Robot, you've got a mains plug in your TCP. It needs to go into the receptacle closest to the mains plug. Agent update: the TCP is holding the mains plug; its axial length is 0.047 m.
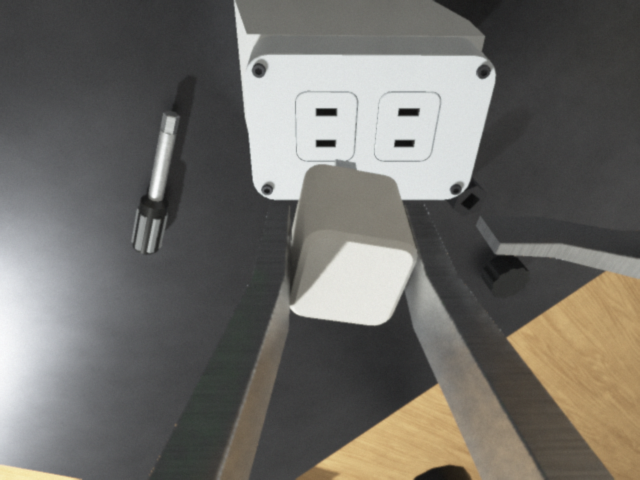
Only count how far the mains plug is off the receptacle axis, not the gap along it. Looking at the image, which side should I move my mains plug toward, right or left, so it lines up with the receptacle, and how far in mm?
Left, 3 mm

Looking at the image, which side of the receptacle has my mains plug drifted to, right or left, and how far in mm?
Right, 3 mm

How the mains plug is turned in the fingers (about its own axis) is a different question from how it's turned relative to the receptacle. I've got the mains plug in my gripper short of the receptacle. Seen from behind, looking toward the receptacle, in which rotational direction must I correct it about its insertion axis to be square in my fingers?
Counter-clockwise

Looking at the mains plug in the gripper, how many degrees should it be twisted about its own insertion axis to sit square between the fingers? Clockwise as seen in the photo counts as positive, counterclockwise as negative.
-12°

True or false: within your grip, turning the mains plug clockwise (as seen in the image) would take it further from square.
True

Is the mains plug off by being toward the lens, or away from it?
Toward the lens, 1 mm.

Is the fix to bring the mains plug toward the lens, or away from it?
Away from the lens, 1 mm.

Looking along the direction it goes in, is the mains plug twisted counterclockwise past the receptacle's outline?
No.

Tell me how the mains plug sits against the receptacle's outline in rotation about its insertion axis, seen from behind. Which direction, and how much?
Clockwise, 12 degrees
